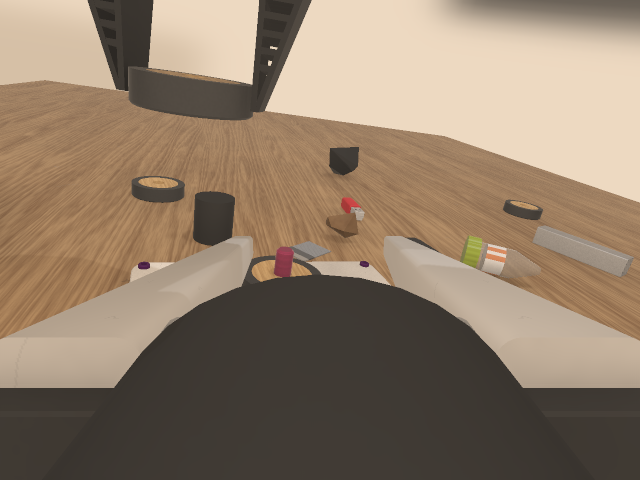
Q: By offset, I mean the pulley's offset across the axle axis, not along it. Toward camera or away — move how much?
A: 29 mm away from the camera.
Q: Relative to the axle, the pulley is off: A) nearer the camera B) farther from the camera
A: A
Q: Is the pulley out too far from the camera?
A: No
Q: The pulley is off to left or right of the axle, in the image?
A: Left
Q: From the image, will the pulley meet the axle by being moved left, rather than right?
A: No
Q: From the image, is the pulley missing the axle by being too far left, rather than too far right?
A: Yes
